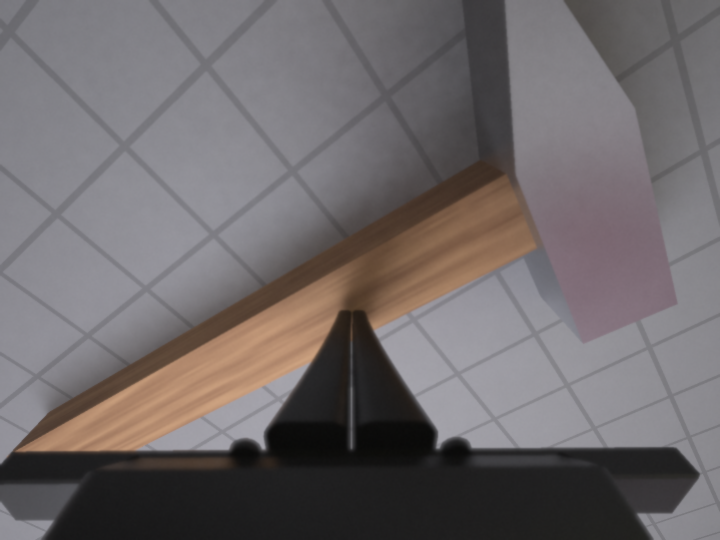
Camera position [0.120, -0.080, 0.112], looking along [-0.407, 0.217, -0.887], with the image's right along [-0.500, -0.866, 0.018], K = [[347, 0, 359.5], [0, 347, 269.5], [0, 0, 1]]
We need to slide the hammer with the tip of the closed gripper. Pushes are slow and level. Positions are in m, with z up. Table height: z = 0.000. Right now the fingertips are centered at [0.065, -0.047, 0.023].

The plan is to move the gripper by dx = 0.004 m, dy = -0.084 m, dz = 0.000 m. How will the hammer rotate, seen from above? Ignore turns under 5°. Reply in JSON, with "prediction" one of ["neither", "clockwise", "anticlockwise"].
{"prediction": "neither"}
